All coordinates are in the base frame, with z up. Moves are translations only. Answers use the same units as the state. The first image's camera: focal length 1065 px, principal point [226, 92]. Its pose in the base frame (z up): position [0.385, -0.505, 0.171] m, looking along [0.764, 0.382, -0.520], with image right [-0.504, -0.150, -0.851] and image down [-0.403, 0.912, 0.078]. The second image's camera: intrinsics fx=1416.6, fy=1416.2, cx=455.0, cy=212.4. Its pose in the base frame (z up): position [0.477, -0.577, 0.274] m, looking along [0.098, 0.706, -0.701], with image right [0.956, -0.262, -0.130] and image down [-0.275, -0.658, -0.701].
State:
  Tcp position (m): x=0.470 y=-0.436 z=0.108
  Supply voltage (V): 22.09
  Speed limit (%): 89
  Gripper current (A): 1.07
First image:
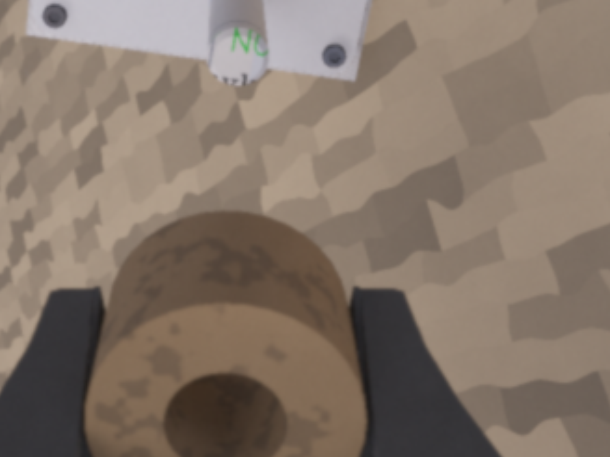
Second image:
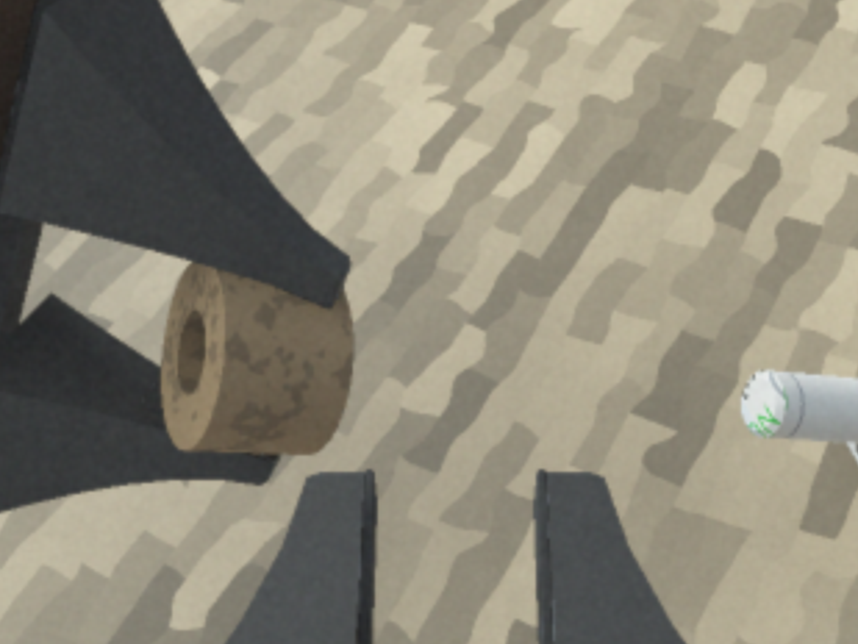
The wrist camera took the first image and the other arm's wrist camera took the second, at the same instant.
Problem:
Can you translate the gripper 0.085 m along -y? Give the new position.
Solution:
x=0.470 y=-0.521 z=0.108

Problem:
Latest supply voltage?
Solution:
22.09 V
